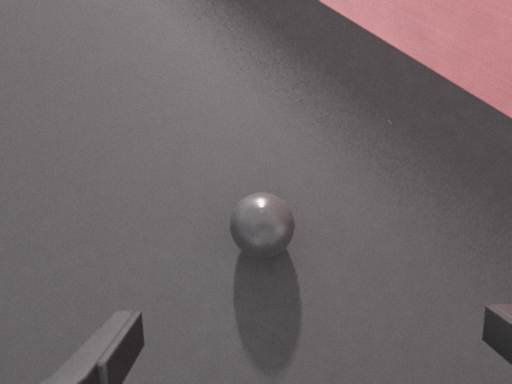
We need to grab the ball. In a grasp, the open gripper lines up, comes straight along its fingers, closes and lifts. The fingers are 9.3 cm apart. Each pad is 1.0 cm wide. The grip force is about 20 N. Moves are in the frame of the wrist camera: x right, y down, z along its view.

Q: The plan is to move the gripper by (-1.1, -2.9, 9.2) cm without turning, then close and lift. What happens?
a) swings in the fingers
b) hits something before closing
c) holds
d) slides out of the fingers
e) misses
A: d

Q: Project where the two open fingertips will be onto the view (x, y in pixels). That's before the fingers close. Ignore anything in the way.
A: (183, 207) and (343, 203)

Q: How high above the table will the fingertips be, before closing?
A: 3.6 cm

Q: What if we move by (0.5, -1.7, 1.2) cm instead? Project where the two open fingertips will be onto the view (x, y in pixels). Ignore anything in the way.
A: (173, 258) and (469, 252)

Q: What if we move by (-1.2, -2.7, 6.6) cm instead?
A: (168, 213) and (356, 209)

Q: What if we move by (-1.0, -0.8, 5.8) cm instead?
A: (169, 255) and (367, 251)
